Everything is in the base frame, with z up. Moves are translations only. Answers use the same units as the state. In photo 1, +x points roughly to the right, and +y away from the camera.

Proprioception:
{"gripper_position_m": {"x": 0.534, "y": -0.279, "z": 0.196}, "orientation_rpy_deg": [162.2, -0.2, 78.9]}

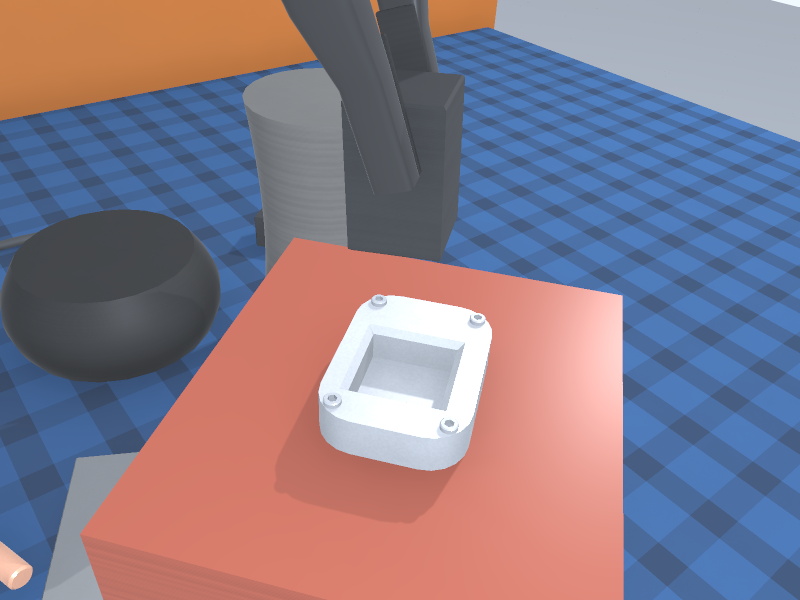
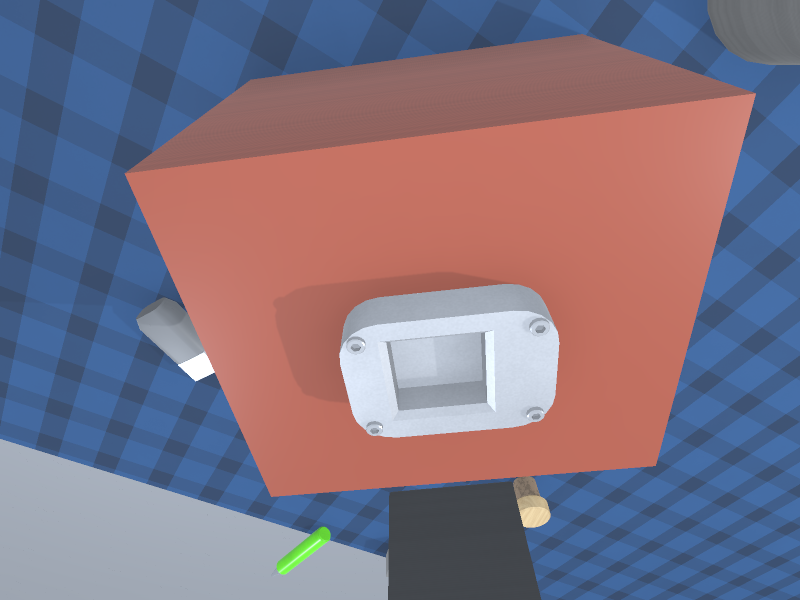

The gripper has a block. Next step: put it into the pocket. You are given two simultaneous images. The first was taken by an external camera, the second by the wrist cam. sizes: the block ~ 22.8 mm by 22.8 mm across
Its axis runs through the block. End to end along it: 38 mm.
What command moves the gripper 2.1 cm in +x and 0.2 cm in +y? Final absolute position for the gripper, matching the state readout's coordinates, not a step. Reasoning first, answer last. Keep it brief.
Now at {"x": 0.534, "y": -0.279, "z": 0.196}
Move by {"x": 0.021, "y": 0.002, "z": 0.000}
x: 0.534 + 0.021 = 0.555
y: -0.279 + 0.002 = -0.277
z: 0.196 + 0.000 = 0.196
=> {"x": 0.555, "y": -0.277, "z": 0.196}
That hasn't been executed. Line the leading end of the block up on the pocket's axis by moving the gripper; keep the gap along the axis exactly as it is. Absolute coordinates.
{"x": 0.536, "y": -0.279, "z": 0.196}
